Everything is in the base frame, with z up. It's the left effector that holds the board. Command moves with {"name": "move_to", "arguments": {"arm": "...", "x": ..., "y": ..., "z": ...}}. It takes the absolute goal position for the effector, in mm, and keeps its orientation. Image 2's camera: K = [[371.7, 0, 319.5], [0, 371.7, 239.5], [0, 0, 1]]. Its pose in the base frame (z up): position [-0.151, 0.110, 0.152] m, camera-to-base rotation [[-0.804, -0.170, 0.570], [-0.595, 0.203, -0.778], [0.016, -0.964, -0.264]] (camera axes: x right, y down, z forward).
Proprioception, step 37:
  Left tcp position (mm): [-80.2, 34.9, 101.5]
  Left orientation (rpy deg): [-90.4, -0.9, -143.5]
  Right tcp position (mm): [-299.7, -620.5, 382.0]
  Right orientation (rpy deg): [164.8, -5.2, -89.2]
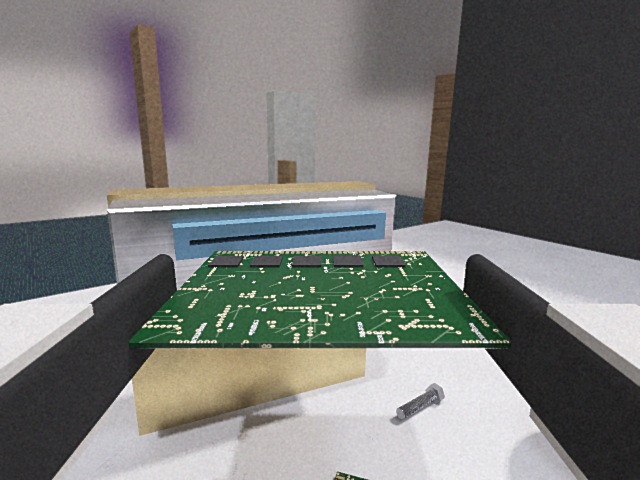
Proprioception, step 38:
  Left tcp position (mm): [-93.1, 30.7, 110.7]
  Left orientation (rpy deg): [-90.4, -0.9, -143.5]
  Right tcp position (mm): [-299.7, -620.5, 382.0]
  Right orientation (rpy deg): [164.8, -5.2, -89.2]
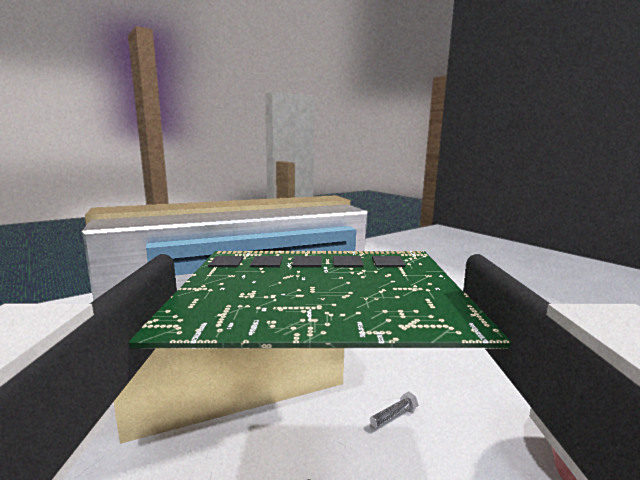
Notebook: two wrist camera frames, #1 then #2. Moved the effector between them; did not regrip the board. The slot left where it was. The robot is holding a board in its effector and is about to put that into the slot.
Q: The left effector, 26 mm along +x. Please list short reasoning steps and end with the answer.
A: Now at [-93.1, 30.7, 110.7]
Move by [26.0, 0.0, 0.0]
x: -93.1 + 26.0 = -67.1
y: 30.7 + 0.0 = 30.7
z: 110.7 + 0.0 = 110.7
Final answer: {"name": "move_to", "arguments": {"arm": "left", "x": -67.1, "y": 30.7, "z": 110.7}}

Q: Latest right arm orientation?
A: [164.8, -5.2, -89.2]
